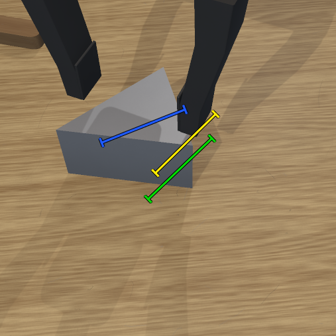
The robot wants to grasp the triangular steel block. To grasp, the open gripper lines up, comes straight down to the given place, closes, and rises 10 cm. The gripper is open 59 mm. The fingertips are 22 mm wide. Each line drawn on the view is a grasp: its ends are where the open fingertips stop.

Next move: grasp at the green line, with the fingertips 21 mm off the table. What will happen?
It slips out of the fingers as they lift.
